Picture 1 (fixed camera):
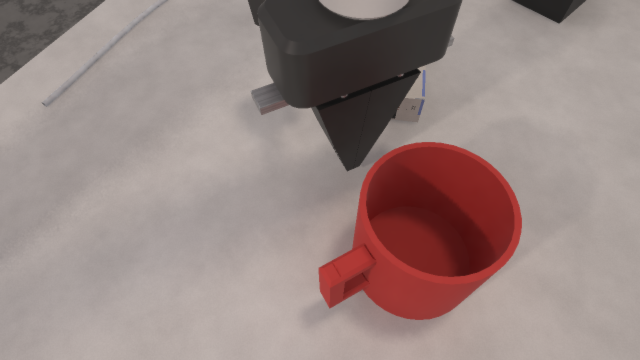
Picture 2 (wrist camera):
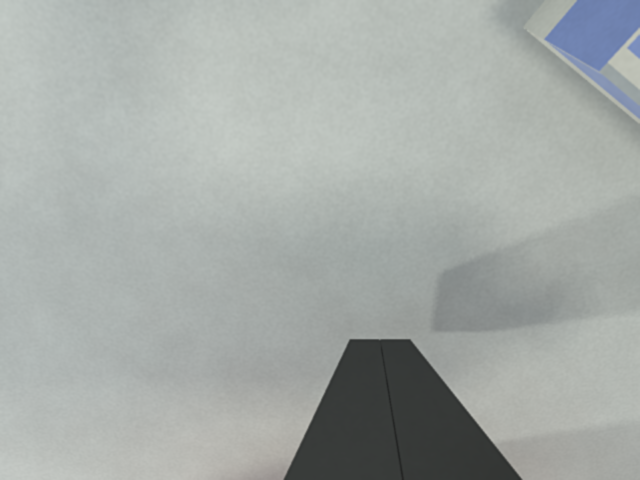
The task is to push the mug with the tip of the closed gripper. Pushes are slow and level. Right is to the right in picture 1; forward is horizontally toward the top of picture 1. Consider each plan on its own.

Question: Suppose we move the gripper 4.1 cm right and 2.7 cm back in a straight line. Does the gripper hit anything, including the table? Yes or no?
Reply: Yes

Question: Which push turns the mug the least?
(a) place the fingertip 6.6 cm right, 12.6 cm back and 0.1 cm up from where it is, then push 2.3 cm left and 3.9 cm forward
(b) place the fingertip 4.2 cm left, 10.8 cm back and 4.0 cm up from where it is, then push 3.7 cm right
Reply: (a)

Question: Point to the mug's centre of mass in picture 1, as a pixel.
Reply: (413, 243)

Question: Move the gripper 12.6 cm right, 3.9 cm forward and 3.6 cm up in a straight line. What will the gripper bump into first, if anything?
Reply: Nothing

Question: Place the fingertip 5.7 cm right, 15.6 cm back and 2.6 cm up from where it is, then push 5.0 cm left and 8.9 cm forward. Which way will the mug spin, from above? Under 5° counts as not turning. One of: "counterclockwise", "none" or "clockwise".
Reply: clockwise

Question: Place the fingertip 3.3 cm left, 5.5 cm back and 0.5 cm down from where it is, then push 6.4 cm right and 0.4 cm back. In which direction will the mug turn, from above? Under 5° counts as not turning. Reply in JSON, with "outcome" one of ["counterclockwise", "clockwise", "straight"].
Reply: {"outcome": "clockwise"}

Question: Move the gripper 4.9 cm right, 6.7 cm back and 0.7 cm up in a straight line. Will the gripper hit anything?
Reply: Yes

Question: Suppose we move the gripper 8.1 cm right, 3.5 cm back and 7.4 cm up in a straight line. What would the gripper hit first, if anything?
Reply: The mug
